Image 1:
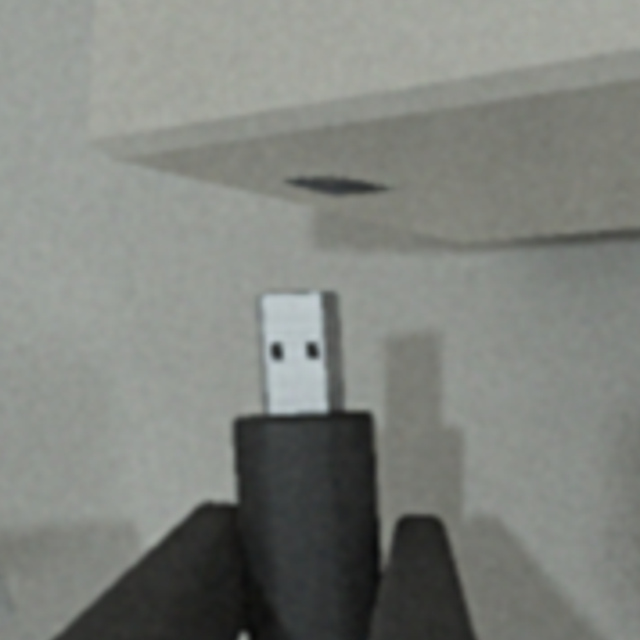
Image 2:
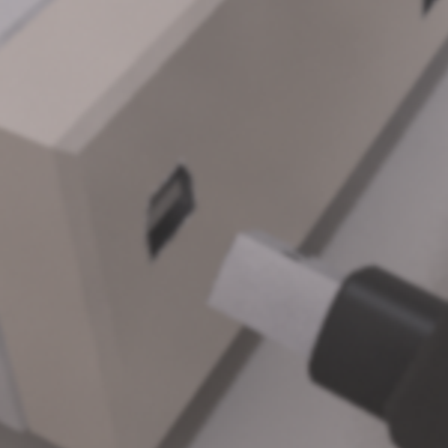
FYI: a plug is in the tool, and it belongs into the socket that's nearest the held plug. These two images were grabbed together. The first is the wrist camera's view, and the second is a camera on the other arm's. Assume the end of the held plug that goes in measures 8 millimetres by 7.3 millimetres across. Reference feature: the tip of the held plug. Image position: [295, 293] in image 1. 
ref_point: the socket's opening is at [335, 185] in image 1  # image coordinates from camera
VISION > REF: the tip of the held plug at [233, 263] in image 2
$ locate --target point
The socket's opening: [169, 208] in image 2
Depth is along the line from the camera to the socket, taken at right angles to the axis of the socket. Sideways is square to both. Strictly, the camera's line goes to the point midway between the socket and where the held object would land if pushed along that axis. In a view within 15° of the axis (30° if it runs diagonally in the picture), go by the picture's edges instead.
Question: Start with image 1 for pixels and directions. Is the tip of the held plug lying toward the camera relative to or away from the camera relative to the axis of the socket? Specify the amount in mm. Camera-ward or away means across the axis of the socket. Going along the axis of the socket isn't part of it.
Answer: away, 3 mm

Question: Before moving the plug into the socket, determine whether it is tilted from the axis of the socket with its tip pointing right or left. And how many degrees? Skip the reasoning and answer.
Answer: left, 6.8°

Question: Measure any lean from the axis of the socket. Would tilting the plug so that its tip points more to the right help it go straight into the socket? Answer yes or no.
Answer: yes

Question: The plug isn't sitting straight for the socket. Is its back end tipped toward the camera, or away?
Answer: Away

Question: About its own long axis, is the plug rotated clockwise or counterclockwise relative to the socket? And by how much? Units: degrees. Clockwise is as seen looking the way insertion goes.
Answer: clockwise, 42.4°
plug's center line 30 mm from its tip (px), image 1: [313, 589]
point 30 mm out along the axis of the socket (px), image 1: [318, 489]
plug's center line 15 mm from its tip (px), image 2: [367, 334]
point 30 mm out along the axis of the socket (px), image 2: [429, 312]
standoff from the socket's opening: 11 mm
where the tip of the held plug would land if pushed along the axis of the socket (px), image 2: [147, 228]
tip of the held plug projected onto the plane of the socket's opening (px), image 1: [301, 186]
